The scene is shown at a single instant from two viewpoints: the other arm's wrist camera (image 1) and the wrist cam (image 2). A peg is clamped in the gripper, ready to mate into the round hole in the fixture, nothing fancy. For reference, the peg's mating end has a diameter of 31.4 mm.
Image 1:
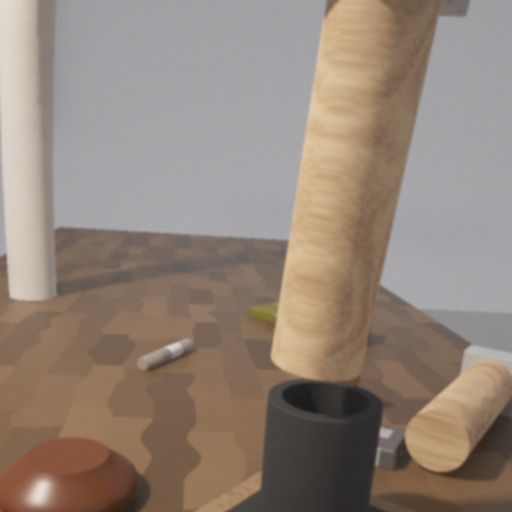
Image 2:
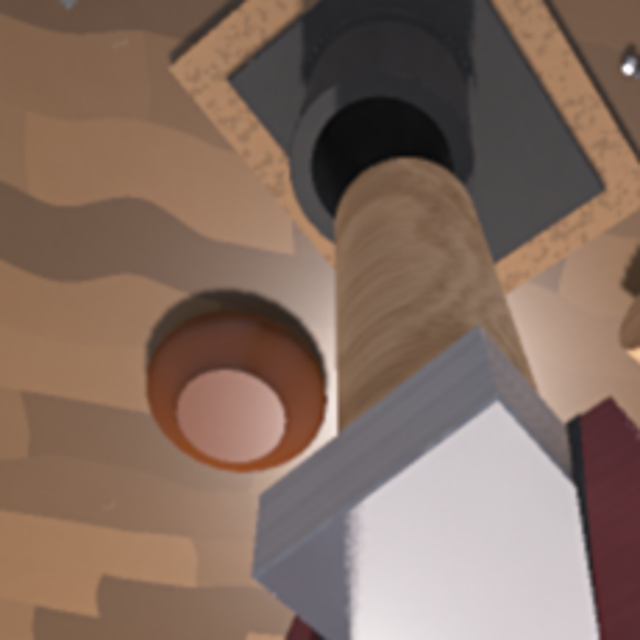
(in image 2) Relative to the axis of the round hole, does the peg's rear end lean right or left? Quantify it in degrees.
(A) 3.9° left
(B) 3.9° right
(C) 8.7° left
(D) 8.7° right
B
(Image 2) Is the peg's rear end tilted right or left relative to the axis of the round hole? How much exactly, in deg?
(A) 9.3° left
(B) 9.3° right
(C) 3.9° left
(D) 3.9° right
D
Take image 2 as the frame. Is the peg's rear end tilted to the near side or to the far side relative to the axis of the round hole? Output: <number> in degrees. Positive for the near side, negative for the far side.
3.2
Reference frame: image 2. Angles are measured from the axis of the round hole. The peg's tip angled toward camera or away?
away
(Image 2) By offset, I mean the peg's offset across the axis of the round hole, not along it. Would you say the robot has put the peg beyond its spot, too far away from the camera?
Yes
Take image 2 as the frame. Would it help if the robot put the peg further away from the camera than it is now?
No
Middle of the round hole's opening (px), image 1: (325, 398)
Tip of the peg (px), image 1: (315, 362)
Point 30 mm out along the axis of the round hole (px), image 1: (334, 318)
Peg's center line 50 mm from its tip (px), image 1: (343, 216)
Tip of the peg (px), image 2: (406, 231)
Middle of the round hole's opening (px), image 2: (381, 170)
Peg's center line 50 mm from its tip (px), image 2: (422, 323)
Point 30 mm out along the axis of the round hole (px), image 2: (377, 220)
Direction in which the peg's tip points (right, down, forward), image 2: [-0.07, -0.57, 0.82]
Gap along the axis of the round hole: 16 mm
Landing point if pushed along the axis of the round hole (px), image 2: (407, 205)
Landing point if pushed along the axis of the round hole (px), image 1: (311, 405)
